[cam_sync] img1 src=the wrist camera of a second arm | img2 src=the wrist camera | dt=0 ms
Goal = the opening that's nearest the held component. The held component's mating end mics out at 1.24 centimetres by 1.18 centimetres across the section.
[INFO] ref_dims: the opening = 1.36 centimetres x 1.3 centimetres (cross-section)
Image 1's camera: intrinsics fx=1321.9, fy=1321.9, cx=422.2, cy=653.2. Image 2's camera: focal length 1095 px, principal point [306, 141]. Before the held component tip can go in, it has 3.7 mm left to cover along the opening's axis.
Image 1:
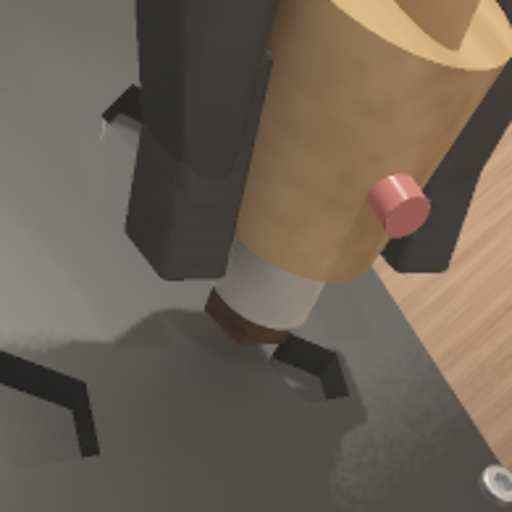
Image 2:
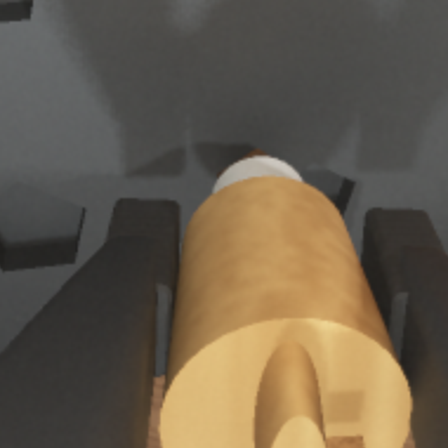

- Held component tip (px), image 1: [245, 319]
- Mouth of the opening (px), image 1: [309, 369]
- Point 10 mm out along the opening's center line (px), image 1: [340, 324]
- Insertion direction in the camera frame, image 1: [-0.50, 0.49, 0.71]
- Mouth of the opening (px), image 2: [315, 197]
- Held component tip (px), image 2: [256, 181]
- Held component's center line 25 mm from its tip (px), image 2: [268, 277]
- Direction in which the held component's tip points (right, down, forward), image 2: [-0.11, -0.50, 0.86]
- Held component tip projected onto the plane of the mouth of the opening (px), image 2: [254, 167]
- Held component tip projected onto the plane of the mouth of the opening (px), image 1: [235, 336]
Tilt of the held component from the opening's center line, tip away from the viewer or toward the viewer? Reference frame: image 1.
Toward
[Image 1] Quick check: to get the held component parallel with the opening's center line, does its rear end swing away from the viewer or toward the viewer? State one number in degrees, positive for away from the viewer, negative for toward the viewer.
-2
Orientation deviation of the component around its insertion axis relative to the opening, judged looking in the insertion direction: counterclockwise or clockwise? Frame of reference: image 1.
clockwise
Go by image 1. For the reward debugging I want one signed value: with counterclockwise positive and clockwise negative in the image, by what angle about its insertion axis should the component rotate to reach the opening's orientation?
5°
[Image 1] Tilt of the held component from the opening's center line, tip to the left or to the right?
Right
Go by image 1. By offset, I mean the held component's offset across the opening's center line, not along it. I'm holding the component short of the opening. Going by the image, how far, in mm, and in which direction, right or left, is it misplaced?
11.6 mm, left
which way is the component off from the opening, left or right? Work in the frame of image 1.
left
